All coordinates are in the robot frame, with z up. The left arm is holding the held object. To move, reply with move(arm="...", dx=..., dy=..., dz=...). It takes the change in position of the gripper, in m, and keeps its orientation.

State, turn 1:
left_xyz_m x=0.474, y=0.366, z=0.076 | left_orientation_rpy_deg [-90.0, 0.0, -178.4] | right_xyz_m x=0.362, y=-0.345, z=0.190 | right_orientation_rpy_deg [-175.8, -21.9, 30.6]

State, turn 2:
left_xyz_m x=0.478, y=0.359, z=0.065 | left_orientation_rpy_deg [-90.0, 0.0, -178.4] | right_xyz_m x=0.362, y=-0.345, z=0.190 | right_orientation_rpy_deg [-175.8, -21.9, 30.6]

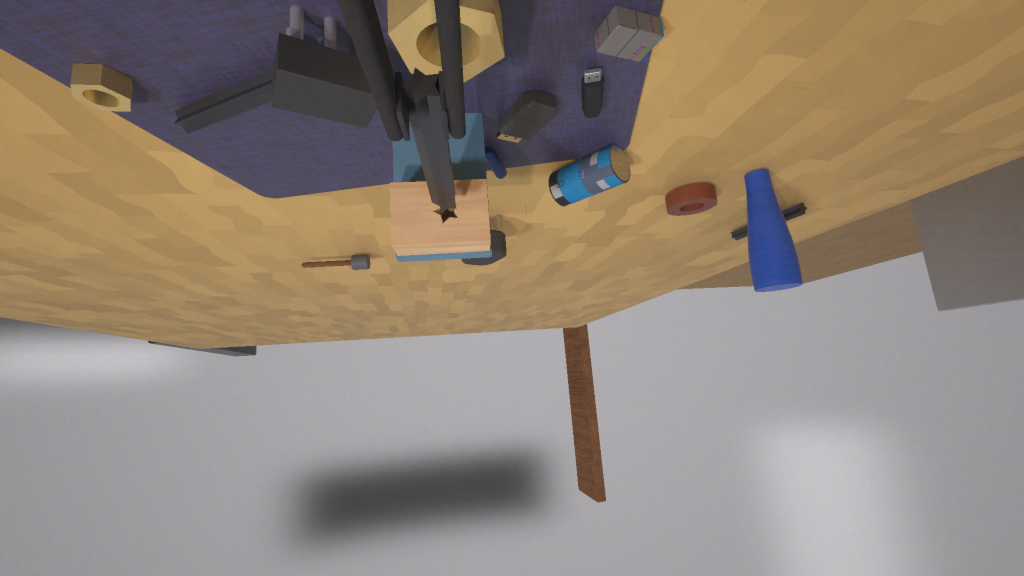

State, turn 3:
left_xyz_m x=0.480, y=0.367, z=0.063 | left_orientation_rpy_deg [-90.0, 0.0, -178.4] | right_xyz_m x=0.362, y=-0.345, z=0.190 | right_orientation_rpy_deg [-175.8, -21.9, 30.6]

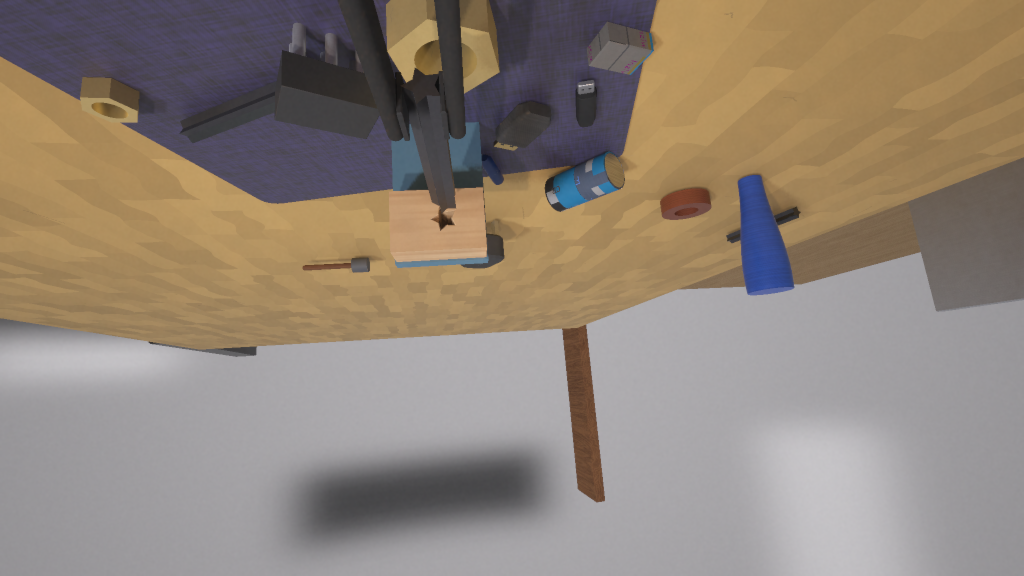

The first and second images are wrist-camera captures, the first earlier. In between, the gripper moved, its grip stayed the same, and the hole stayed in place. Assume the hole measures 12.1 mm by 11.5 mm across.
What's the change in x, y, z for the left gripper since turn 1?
x=0.006, y=0.001, z=-0.013
